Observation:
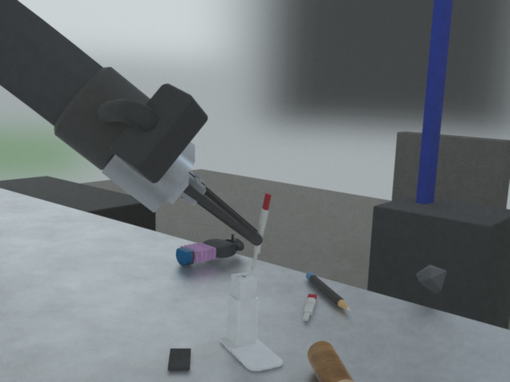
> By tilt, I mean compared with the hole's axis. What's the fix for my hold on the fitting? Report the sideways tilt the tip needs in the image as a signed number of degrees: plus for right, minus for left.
9°
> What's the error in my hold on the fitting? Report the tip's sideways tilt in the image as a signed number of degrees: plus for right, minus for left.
-9°
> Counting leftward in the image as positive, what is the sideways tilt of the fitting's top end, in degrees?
-9°
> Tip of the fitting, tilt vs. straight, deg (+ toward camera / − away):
4°
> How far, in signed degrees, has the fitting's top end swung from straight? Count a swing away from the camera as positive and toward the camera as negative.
+4°
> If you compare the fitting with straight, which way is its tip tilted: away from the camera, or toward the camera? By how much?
Toward the camera, 4 degrees
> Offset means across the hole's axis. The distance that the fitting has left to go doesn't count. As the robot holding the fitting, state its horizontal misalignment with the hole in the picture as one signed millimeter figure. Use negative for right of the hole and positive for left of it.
-6.8 mm
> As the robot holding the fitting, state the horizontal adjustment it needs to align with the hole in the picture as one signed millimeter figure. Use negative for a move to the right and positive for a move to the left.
+6.8 mm
